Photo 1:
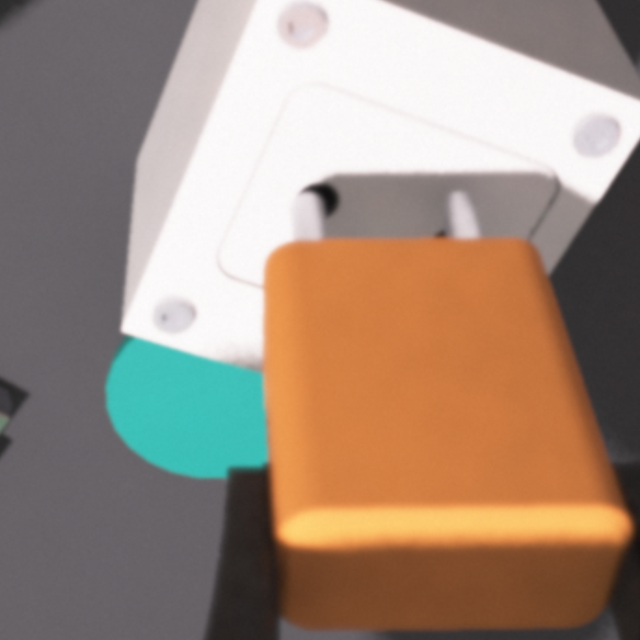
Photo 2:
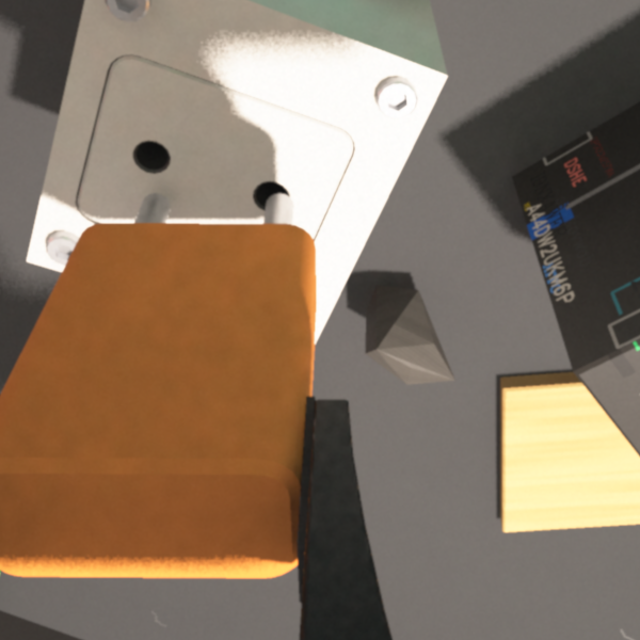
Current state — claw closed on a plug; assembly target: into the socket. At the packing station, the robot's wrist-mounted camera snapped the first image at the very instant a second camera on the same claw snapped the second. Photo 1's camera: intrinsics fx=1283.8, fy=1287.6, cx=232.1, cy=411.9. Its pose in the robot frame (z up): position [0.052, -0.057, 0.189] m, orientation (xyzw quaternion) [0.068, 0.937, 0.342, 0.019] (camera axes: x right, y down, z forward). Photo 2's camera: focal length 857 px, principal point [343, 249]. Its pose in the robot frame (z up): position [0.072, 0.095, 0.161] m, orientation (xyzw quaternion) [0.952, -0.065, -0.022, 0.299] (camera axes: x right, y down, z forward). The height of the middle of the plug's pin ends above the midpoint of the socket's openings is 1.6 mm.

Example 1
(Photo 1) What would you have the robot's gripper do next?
Tilt the plug's tail end 2° nearer to the camera, pivoting on its leading end. Roll it 21° clockwise, as seen from its tail end. Move the plug 3.9 mm further from the camera. Then slide it straight in.
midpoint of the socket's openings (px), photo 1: [385, 224]
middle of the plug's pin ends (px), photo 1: [381, 205]
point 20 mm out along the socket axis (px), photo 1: [402, 315]
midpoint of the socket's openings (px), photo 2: [212, 177]
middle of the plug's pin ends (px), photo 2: [218, 204]
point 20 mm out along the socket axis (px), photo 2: [193, 252]
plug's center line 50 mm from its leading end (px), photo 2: [157, 440]
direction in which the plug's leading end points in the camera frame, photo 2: [0.01, -0.54, 0.84]
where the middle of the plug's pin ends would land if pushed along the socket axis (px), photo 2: [220, 198]
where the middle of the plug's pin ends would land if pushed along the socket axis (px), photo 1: [380, 198]
